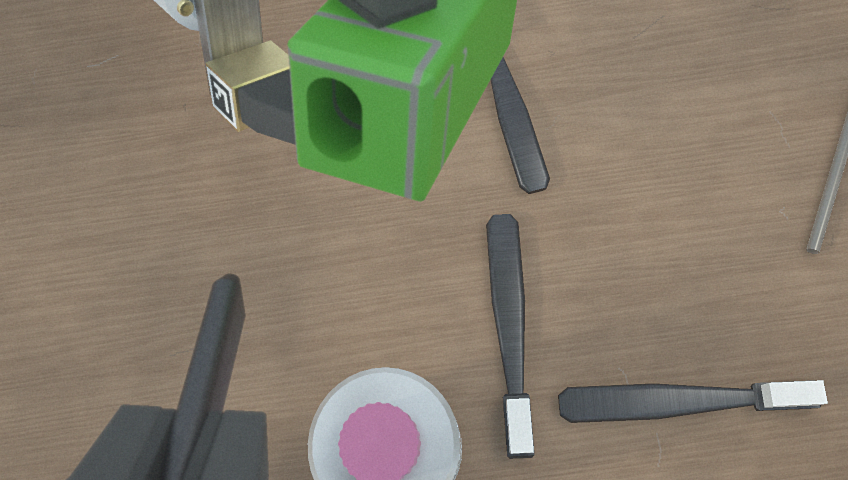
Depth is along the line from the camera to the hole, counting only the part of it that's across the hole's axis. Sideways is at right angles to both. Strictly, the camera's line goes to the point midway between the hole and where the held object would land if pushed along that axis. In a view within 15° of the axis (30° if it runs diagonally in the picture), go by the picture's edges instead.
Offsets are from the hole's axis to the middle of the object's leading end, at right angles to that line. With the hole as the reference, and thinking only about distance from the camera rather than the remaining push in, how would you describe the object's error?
Further from the camera than the target
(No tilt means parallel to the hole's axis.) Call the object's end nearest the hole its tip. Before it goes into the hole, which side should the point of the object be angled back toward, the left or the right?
It should be angled back toward the right.
